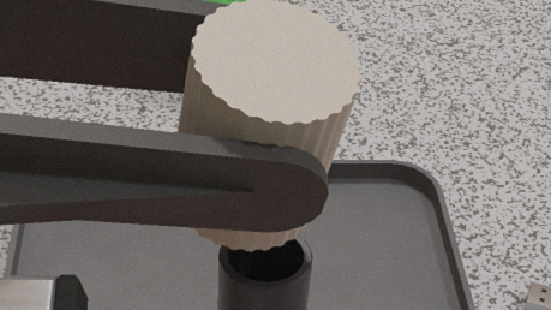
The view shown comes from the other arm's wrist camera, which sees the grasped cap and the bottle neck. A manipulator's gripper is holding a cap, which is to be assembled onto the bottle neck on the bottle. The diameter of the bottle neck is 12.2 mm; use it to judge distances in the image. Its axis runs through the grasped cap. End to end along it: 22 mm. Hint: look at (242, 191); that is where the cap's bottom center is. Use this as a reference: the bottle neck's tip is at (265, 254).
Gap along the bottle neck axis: 9 mm
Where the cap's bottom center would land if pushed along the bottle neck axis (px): (240, 241)
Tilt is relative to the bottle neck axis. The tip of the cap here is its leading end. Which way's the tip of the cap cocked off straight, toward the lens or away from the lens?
Away
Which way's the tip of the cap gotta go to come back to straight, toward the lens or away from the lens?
Toward
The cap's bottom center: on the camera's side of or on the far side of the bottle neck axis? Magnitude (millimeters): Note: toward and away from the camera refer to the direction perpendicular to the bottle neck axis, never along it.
2 mm to the far side
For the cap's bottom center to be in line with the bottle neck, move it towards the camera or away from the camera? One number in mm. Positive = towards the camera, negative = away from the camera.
2
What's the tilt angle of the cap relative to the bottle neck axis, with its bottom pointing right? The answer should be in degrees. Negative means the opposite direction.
-8.3
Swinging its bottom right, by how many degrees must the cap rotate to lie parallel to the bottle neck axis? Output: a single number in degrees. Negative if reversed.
8.3
